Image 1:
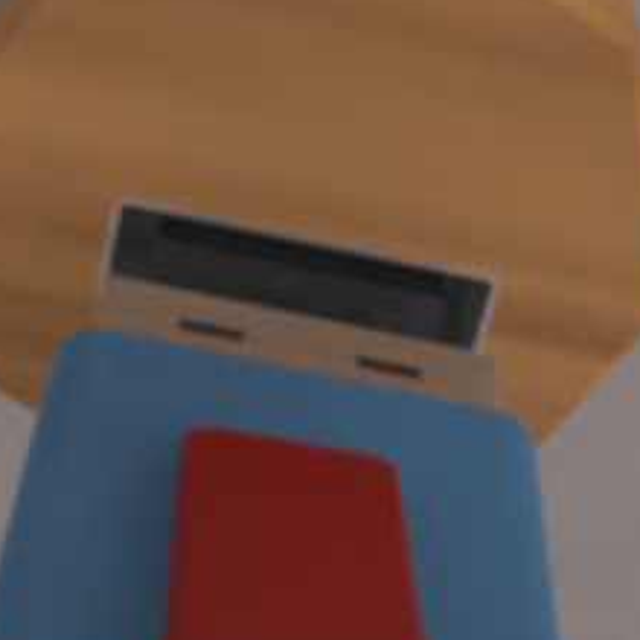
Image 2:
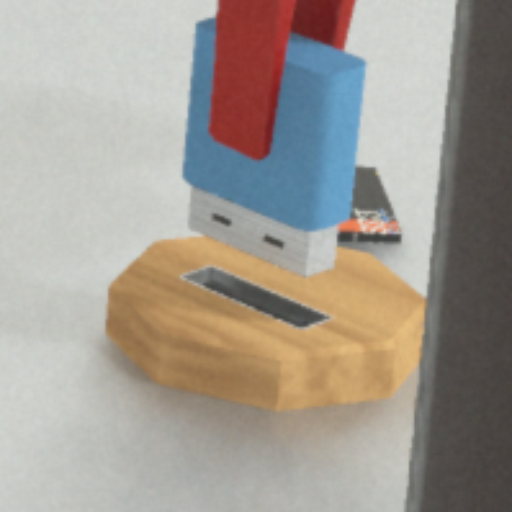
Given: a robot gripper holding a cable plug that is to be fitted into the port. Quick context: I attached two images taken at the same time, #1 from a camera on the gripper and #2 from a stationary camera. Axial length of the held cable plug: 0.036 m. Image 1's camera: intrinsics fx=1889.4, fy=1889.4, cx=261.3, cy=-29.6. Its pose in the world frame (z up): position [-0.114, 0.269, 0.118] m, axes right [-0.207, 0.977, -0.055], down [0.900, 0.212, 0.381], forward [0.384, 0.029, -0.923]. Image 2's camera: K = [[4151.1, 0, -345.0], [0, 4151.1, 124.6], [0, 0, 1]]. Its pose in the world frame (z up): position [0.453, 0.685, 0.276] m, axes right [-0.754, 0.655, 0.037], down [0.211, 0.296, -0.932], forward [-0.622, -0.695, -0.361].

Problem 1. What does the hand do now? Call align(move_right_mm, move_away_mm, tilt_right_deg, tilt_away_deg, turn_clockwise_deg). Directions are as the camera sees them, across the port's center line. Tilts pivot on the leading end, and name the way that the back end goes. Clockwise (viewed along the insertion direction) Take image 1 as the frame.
align(0.1, 0.0, 0, 0, 0)
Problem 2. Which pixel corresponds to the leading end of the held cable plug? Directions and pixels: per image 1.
(290, 359)
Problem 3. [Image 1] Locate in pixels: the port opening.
(296, 288)
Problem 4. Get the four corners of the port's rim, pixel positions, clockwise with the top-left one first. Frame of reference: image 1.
(121, 202), (494, 281), (466, 371), (102, 294)
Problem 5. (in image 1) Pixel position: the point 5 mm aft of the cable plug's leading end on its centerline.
(287, 404)
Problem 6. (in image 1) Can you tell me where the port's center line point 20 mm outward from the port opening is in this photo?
(284, 466)
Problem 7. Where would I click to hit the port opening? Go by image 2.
(255, 297)
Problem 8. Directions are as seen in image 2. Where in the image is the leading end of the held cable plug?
(259, 248)
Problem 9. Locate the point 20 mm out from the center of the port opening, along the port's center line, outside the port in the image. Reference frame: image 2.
(266, 185)
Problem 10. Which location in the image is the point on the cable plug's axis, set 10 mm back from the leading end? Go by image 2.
(265, 192)
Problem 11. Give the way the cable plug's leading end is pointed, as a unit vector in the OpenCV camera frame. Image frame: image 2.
[-0.04, 0.93, 0.36]
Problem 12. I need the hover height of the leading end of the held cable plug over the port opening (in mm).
9
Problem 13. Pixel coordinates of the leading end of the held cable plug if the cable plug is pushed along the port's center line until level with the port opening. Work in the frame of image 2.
(255, 297)
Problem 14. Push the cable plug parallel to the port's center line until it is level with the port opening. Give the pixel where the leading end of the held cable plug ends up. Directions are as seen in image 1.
(295, 287)
